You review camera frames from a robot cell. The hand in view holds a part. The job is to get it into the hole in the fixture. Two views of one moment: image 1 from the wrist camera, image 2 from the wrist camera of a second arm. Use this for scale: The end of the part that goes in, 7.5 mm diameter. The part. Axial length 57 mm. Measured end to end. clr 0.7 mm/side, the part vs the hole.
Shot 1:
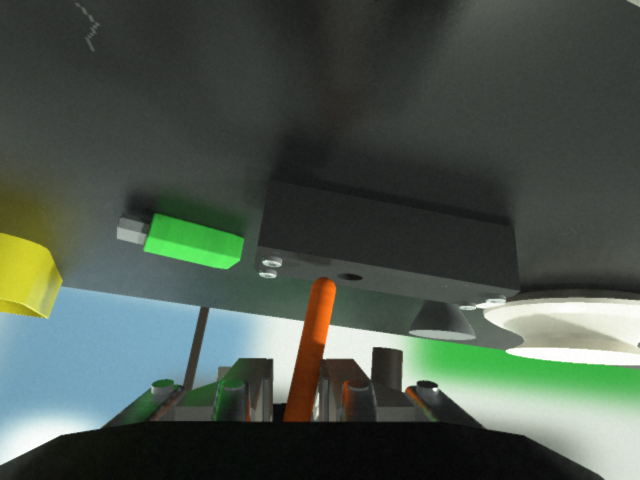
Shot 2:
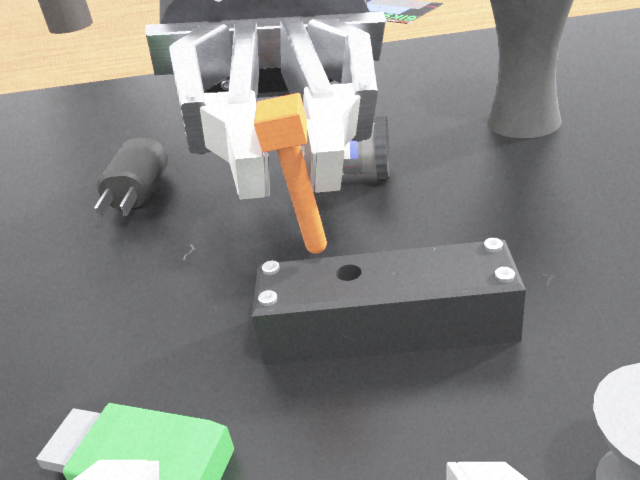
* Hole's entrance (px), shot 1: [349, 277]
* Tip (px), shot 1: [326, 277]
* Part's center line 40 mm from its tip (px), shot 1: [297, 416]
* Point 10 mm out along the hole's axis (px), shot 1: [347, 306]
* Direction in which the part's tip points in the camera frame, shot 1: [0.22, -0.92, 0.32]
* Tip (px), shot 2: [318, 250]
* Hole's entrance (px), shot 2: [348, 272]
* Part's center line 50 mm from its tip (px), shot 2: [282, 127]
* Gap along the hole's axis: 4.0 mm
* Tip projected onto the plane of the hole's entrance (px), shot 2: [319, 259]
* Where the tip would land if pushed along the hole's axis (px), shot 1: [327, 265]

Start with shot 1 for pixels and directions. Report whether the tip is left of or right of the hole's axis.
Left

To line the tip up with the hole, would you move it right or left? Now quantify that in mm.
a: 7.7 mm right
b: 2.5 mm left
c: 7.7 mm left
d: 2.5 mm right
a

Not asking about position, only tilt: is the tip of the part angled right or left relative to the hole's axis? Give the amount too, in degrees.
Right, 6 degrees

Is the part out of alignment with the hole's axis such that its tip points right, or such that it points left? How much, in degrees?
Right, 6 degrees

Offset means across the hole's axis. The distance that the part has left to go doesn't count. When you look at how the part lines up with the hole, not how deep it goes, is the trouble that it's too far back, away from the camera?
No

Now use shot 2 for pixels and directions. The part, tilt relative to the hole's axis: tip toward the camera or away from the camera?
Away

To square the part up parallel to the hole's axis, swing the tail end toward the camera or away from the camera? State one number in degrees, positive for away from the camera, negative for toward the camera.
3

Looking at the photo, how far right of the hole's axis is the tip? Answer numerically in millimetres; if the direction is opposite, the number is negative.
-9.5

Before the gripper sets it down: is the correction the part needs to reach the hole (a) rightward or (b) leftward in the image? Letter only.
a
